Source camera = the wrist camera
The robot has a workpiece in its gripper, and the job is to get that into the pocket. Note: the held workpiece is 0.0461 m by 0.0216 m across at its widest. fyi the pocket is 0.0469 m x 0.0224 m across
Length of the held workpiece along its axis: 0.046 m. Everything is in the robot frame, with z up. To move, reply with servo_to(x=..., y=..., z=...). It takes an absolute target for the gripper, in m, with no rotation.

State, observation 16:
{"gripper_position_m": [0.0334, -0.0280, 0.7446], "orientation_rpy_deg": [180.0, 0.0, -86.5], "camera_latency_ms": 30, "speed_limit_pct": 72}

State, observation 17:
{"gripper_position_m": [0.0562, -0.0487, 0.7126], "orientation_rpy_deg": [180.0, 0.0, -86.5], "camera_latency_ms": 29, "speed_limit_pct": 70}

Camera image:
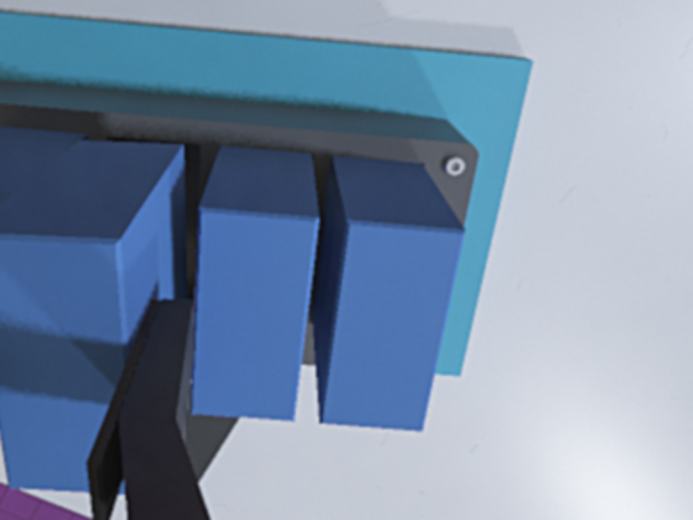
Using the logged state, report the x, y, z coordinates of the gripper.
[0.0562, -0.0487, 0.7126]
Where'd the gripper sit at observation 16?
[0.0334, -0.0280, 0.7446]
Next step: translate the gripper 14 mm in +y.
servo_to(x=0.0562, y=-0.0347, z=0.7126)
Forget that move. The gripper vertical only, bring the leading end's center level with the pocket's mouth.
servo_to(x=0.0562, y=-0.0487, z=0.6959)
